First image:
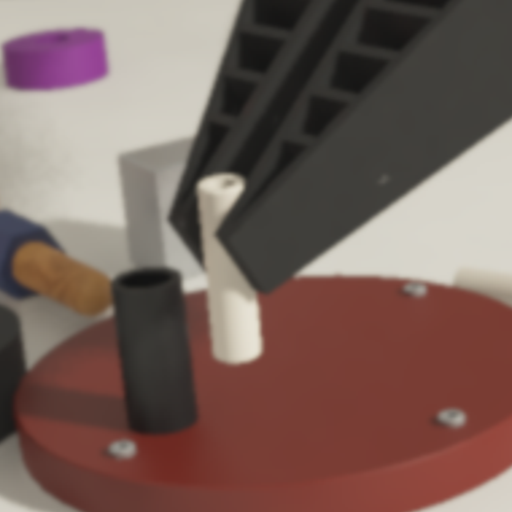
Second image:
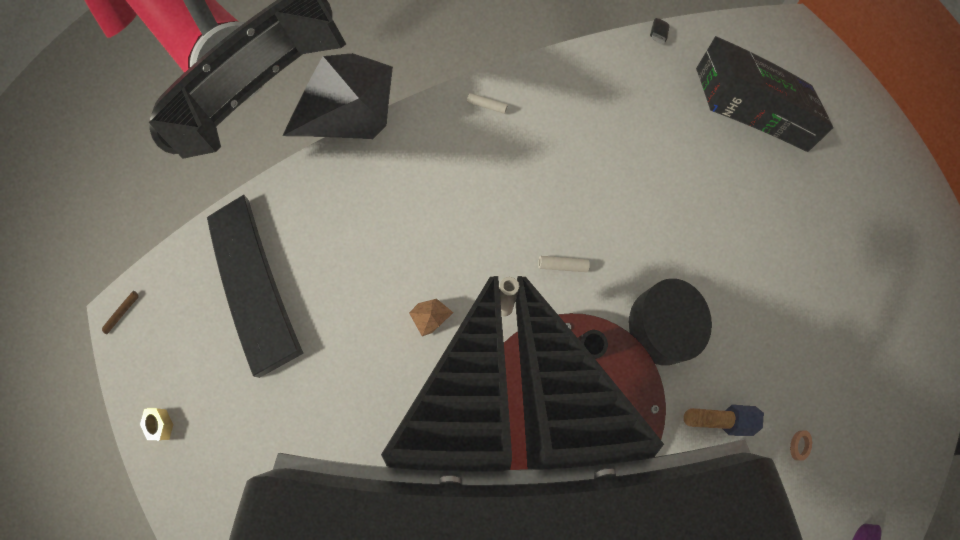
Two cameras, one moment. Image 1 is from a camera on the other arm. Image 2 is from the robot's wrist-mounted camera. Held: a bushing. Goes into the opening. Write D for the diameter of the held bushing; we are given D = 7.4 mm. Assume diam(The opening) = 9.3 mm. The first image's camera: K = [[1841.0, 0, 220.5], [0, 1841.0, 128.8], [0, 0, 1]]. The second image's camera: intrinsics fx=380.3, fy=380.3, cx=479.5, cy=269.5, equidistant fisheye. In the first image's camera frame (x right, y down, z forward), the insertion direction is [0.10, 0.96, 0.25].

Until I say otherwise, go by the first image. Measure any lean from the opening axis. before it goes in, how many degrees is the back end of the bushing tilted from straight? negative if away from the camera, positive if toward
+4°

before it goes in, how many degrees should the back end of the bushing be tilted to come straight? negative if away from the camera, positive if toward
-4°
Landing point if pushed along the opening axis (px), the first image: x=237, y=354
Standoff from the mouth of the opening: 0.4 mm
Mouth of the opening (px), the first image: x=146, y=278
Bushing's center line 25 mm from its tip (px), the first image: x=223, y=203

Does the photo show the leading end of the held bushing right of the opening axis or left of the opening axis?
Right

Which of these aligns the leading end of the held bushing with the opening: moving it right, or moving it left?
Left
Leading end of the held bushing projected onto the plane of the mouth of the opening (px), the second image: x=504, y=308
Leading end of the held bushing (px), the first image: x=237, y=351
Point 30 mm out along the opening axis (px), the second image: x=621, y=329
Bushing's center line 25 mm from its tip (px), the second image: x=508, y=288
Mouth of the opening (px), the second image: x=594, y=343
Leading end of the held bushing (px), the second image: x=504, y=308
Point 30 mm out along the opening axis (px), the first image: x=126, y=117

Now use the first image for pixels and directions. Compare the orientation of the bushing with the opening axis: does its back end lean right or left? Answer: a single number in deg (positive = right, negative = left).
1

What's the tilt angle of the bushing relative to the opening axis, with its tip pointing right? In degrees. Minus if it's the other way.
-1

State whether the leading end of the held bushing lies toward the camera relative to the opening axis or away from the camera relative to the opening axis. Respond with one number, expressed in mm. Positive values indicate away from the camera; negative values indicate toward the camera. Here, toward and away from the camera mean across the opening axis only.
-41.3

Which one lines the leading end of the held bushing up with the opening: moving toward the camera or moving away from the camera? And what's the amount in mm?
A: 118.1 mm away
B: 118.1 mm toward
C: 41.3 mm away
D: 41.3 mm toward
C
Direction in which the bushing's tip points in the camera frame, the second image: [0.00, 0.39, 0.92]

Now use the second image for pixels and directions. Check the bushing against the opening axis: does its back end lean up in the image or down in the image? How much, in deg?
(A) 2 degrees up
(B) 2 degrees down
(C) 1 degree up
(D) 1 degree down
A

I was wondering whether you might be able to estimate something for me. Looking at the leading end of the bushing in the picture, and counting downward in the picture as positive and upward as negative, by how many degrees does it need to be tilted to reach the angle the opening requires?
-2°
